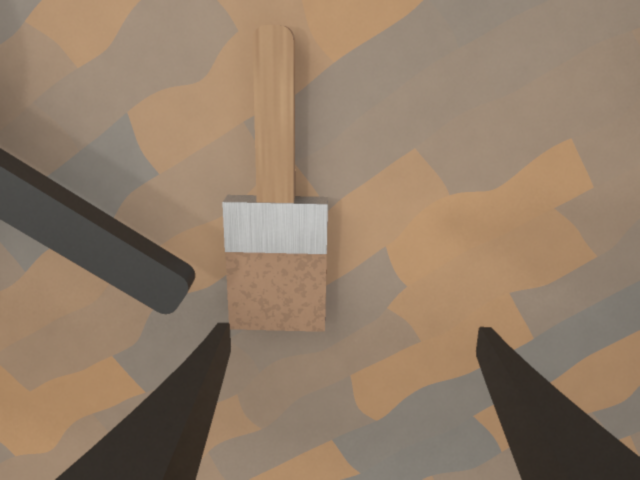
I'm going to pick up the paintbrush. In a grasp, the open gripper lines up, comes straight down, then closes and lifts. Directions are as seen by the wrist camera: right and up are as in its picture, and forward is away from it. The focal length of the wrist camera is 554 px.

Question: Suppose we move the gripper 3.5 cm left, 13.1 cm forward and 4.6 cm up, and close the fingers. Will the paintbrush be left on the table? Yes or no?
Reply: No

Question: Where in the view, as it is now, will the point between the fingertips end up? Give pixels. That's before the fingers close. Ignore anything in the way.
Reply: (267, 197)

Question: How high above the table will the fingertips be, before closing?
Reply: 0.6 cm

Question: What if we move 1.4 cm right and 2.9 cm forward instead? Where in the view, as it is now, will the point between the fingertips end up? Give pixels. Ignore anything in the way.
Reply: (393, 321)

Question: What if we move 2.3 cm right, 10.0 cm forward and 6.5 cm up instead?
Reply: (392, 149)

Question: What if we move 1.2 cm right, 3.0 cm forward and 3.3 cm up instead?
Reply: (385, 216)

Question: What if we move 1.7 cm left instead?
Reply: (289, 337)
